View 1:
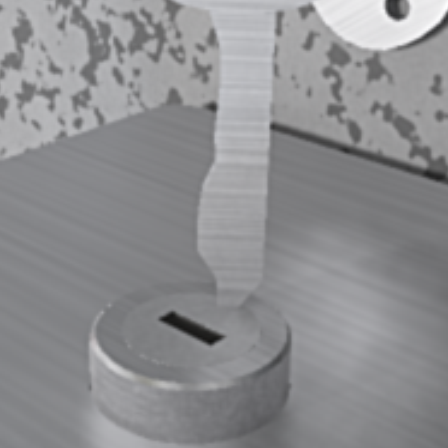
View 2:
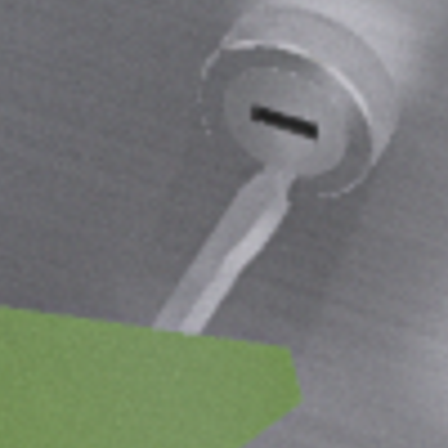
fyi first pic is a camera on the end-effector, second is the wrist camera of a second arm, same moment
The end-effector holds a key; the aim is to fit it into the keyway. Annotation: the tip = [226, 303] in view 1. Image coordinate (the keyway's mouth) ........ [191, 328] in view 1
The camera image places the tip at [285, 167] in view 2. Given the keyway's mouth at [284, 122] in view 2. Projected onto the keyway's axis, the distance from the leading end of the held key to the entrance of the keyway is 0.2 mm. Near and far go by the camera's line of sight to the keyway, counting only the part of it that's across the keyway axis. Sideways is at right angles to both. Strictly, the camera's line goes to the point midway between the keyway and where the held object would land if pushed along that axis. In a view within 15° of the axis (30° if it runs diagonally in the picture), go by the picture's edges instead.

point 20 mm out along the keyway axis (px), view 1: [194, 115]
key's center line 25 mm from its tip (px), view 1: [237, 41]
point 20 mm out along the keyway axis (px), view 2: [193, 260]
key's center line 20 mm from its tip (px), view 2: [194, 309]
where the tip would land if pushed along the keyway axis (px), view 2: [285, 166]
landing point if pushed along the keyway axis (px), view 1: [226, 305]
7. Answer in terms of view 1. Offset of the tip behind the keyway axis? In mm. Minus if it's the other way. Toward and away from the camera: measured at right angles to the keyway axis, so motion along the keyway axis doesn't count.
4.2
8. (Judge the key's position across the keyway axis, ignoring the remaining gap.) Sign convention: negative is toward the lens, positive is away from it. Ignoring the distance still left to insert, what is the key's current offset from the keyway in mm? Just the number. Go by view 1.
4.2
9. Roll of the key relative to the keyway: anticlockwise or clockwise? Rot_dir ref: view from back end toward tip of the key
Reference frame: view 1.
anticlockwise
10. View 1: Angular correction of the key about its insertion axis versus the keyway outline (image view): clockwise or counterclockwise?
clockwise
